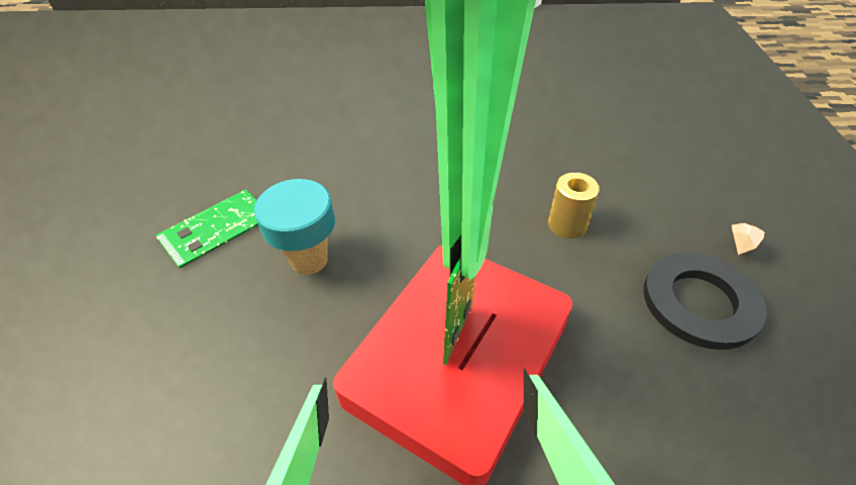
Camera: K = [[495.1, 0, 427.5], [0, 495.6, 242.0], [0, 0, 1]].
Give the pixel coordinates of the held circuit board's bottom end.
[458, 334]
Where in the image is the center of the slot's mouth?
[478, 340]
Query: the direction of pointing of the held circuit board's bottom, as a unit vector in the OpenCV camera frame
[0.00, 0.66, 0.75]
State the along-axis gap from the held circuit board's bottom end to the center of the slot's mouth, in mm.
1.0
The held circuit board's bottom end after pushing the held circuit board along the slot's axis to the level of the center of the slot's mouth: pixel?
[458, 336]
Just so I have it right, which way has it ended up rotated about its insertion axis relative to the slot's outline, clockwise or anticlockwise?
Anticlockwise
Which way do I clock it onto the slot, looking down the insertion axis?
Clockwise
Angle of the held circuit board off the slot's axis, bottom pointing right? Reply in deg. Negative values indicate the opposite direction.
-1
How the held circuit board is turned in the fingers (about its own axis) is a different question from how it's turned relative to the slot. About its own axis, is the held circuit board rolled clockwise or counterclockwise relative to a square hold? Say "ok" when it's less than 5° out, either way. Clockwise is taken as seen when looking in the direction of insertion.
Counterclockwise
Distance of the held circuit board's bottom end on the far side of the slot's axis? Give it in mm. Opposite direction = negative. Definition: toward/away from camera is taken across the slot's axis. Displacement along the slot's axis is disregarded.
1.3
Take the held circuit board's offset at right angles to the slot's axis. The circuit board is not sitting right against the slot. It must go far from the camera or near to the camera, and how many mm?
Near to the camera, by 1.3 mm.
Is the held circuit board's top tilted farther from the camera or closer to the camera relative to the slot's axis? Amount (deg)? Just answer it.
1° closer
